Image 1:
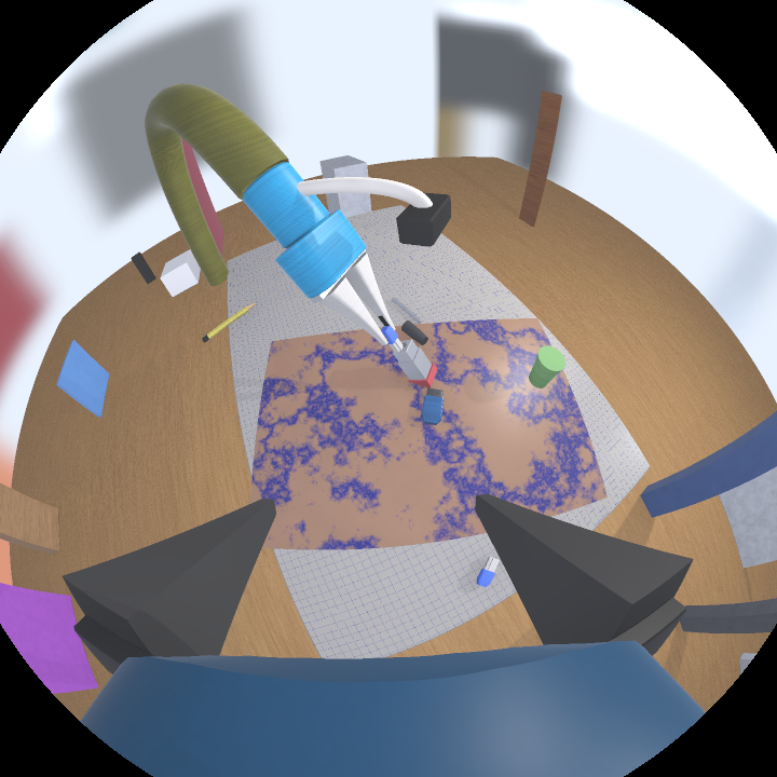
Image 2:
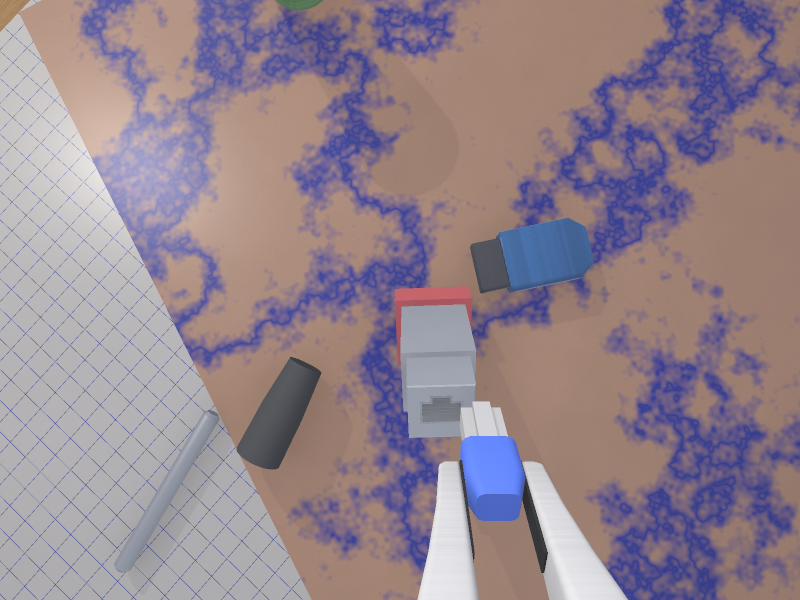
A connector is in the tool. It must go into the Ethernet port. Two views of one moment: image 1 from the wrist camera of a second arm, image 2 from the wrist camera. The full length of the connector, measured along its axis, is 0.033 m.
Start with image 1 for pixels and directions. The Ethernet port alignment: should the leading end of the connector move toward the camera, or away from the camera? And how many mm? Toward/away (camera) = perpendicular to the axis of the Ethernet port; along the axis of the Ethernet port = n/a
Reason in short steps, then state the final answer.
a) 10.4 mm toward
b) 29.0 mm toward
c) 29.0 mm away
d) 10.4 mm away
Image 1: tip at [398, 348], Ethernet port at [402, 346]
Image 2: tip at [479, 416], Ethernet port at [441, 412]
Let g be the gap along the axis, d the offset away from image 1's camera, and s the offset to the right in image 1
s ≈ -5.2 mm
In image 1 it looks -0.1 mm out along the axis: 0.84 g + 0.54 d = -0.1
In image 2 it looks 11.2 mm across the axis (right is positive): -0.75 d - 0.66 s = 11.2
Solving: g = 6.5 mm, d = -10.4 mm
=> d
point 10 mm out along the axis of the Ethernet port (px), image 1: [398, 340]
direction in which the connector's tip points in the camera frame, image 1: [0.52, 0.60, 0.61]
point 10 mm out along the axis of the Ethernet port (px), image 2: [443, 434]
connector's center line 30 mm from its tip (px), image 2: [496, 497]
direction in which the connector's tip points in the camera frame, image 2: [0.01, -0.44, 0.90]
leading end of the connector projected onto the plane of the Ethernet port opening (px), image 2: [476, 402]
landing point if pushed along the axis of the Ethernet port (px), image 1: [401, 352]
